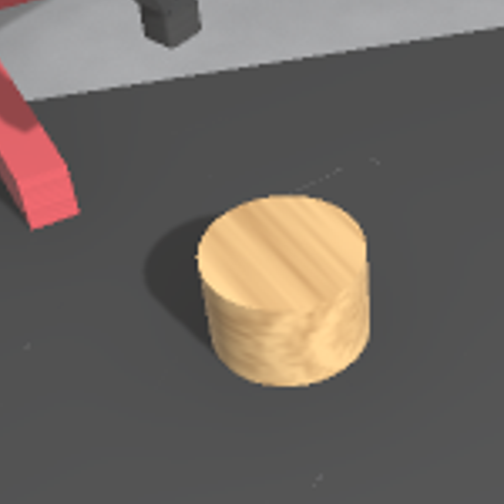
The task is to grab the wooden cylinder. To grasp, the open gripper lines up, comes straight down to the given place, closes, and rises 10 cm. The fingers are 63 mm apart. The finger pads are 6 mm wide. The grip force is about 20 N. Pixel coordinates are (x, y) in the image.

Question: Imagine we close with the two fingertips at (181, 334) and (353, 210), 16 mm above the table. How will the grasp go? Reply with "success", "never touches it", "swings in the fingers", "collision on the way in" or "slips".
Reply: success
